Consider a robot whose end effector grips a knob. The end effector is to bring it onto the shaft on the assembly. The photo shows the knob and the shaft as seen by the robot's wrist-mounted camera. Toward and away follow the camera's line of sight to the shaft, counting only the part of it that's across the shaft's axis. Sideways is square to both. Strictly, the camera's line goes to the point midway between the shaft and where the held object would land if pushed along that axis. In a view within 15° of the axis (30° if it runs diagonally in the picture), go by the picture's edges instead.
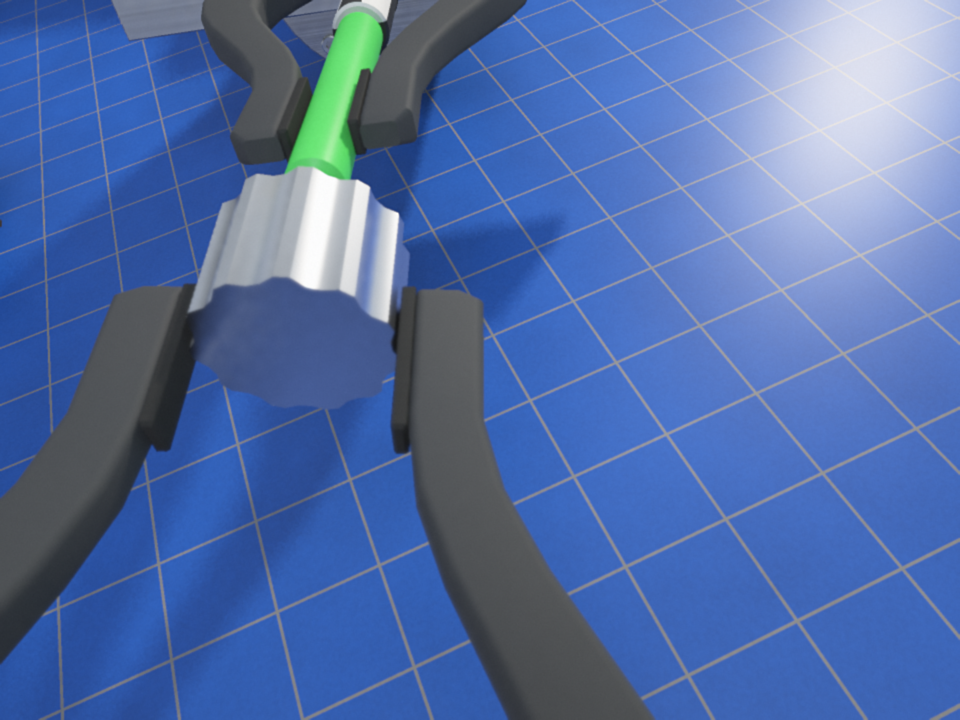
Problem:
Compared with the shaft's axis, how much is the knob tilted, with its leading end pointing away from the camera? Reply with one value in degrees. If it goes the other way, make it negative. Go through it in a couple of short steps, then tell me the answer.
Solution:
If it were straight, the knob would be seen about 35° from end-on
It's seen about 45° from end-on
Its back end leans 45 - 35 = 10° farther from the camera, so its leading end points closer to the camera
So: -10
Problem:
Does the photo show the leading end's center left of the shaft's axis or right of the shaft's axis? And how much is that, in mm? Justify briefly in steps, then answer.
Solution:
Leading end at [315, 243], shaft at [313, 192]
Gap along the axis ≈ 12.7 mm
Pushed straight on, it lands at [329, 191]
Its miss has a component of 14.8 px right
Scale that way ≈ 7.45 px/mm
Offset = 14.8 / 7.45 = 2.0 mm
So: Right, 2.0 mm
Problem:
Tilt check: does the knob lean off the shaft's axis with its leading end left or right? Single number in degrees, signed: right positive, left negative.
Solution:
-3
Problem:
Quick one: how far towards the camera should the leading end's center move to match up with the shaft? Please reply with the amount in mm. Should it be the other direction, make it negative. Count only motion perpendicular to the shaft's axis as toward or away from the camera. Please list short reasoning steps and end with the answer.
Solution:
Leading end at [315, 243], shaft at [313, 192]
Gap along the axis ≈ 12.7 mm
Pushed straight on, it lands at [329, 191]
Its miss has a component of 5.4 px closer to the camera
Scale that way ≈ 6.19 px/mm
Offset = 5.4 / 6.19 = 0.9 mm
So: -0.9
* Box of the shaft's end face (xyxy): [292, 173, 334, 210]
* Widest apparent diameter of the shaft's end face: 44 px
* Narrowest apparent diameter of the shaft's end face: 36 px
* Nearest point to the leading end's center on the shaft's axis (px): [298, 243]
